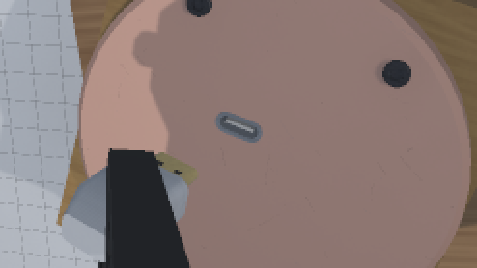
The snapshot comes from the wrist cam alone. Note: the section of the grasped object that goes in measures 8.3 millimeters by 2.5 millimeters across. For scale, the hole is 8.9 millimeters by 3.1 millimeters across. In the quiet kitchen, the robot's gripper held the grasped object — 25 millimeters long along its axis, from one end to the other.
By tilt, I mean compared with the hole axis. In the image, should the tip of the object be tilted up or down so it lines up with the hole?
down
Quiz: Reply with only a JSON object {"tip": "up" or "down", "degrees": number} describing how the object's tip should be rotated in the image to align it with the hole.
{"tip": "down", "degrees": 5}
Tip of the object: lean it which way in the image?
Left
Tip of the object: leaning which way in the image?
Right
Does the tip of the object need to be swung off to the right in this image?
No.
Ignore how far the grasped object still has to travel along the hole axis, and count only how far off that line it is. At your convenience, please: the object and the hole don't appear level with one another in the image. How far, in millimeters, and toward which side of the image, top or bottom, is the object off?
Toward the top, 9.9 mm
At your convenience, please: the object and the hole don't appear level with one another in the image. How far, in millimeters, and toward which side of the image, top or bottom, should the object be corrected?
Toward the bottom, 9.9 mm
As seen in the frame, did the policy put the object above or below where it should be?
Above
